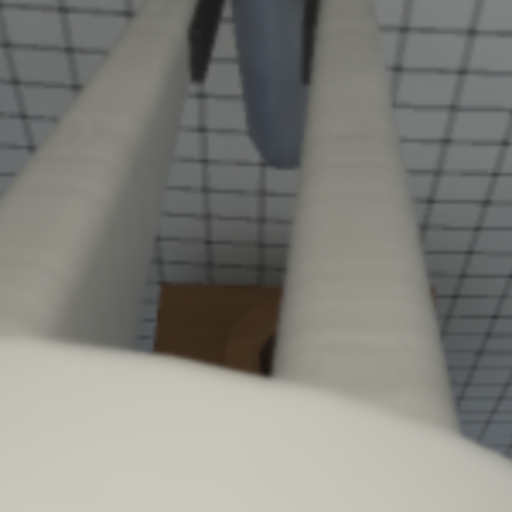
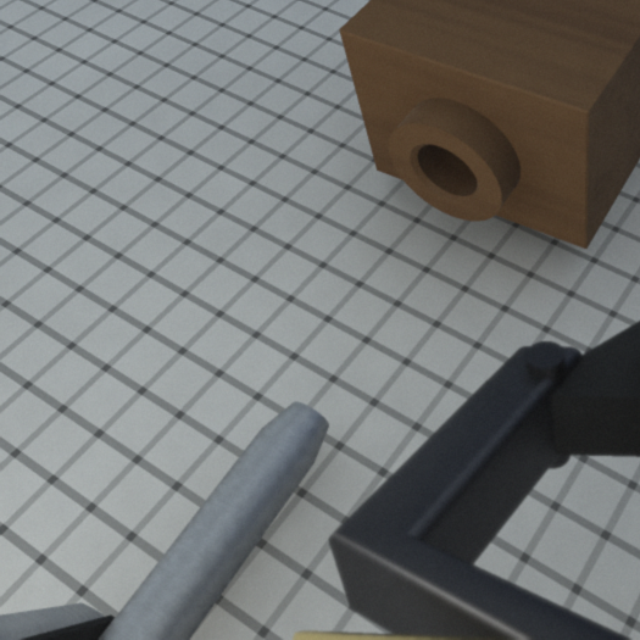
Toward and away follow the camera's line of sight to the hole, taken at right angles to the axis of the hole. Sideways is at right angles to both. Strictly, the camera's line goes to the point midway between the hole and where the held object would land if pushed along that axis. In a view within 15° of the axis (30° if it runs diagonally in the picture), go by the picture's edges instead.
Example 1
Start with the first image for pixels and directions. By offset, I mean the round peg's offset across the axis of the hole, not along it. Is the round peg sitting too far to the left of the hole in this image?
No
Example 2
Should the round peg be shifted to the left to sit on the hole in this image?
Yes
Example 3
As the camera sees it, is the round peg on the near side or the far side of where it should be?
the far side
